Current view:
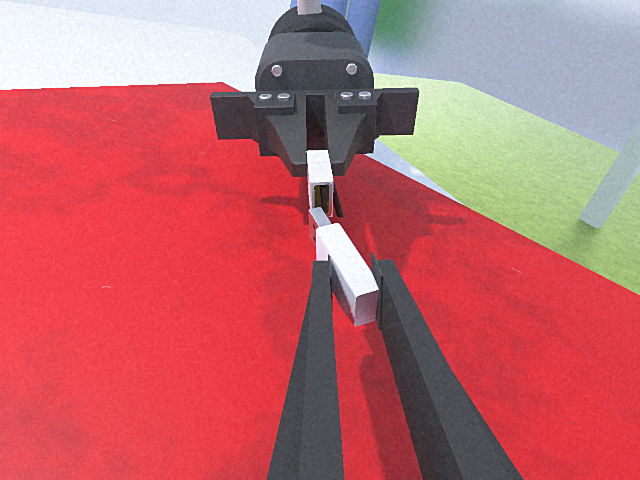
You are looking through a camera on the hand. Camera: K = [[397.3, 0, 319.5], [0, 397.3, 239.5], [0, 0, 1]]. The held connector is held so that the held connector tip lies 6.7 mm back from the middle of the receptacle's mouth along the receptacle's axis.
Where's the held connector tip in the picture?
(314, 221)
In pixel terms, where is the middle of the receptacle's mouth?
(321, 200)
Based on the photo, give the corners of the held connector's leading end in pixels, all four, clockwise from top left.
(308, 209), (320, 206), (321, 233), (309, 236)
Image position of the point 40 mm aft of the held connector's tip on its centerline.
(363, 303)
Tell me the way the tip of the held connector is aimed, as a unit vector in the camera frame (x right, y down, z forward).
[-0.35, -0.60, 0.72]
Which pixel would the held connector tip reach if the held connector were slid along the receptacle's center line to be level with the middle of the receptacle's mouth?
(313, 210)
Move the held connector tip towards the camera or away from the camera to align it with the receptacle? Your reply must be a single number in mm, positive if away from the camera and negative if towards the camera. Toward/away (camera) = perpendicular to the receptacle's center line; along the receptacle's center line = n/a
-4.0
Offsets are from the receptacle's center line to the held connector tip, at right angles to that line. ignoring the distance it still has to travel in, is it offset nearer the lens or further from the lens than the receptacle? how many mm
further from the lens, 4.0 mm
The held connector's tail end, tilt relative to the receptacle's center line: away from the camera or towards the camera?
Away
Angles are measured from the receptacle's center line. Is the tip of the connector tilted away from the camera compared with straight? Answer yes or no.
no
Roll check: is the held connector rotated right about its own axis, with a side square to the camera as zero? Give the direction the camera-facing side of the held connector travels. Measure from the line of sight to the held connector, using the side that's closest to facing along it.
Yes
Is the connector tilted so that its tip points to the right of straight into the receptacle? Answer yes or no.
no
